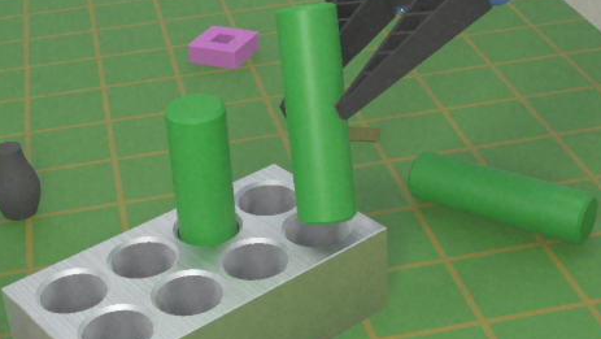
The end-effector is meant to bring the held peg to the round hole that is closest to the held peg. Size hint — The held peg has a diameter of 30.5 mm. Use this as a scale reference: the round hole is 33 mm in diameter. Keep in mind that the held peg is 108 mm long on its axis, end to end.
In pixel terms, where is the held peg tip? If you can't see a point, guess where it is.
(327, 219)
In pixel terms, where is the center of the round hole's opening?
(316, 227)
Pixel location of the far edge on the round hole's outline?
(316, 209)
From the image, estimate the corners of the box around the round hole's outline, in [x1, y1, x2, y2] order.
[285, 210, 348, 244]
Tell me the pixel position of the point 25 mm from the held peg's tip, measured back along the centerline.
(322, 171)
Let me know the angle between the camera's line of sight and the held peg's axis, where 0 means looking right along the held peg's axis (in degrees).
78
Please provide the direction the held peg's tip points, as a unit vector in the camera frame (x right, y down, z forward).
[0.11, 0.98, 0.16]
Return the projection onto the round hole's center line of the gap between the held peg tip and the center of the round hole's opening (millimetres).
8
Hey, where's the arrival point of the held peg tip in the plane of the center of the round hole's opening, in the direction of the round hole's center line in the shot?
(328, 232)
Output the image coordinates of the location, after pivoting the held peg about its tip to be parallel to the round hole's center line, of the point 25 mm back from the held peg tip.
(325, 177)
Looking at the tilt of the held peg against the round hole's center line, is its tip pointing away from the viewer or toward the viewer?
toward
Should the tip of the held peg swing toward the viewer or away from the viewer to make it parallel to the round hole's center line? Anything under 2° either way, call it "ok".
away
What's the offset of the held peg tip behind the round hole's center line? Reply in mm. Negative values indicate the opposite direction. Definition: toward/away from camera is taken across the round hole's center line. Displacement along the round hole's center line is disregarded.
-6
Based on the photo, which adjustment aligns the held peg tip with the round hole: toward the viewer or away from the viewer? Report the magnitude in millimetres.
6 mm away
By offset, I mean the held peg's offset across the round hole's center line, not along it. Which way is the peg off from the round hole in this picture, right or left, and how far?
Right, 6 mm
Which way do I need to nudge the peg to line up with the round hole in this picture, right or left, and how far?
Left, 6 mm
